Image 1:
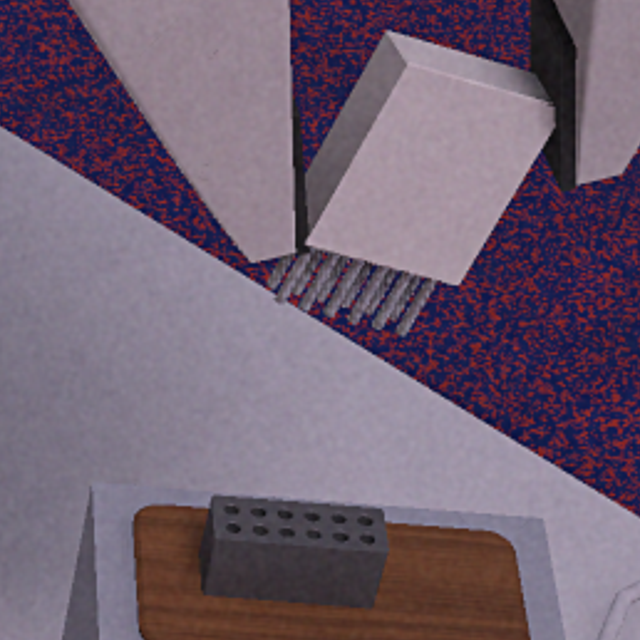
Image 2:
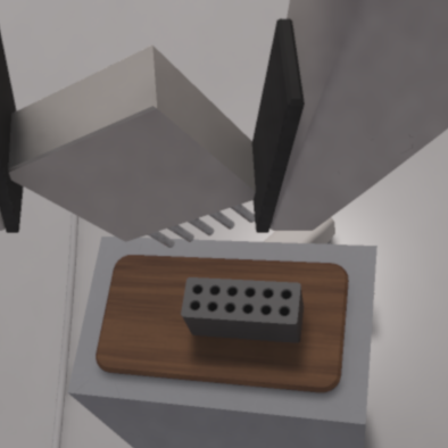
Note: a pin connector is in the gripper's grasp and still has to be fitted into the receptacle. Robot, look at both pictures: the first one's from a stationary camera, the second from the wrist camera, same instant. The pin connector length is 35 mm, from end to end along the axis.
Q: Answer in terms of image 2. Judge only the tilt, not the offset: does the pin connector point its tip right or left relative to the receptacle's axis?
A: right
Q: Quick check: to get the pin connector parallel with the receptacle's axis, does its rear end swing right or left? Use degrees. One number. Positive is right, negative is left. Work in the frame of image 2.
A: 20
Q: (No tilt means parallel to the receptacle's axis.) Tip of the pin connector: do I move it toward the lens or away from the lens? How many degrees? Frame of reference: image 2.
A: Toward the lens, 2°
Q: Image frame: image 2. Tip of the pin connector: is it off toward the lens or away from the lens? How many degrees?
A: Away from the lens, 2°
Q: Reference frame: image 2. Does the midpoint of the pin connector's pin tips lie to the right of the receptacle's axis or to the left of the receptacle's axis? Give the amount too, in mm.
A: right, 1.0 mm
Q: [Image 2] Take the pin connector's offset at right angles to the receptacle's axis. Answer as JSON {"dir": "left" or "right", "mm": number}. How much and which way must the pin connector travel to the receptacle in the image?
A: {"dir": "left", "mm": 1.0}
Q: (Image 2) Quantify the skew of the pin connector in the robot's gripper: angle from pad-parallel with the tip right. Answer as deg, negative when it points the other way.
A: 34
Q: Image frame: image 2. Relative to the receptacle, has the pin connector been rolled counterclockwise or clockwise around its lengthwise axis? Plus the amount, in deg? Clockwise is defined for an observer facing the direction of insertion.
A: counterclockwise, 11 deg
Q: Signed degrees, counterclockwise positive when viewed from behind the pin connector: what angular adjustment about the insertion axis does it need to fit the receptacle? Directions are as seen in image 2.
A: -11
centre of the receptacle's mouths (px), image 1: (299, 523)
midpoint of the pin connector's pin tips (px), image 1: (335, 309)
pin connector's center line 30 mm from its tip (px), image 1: (454, 107)
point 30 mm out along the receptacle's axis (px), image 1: (343, 347)
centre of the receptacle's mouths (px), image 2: (240, 299)
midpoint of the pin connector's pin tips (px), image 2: (219, 217)
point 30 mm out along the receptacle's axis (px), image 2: (214, 224)
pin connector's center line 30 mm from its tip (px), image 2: (100, 133)
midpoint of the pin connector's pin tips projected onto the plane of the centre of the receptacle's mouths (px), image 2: (247, 307)
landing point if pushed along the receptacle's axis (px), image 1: (285, 515)
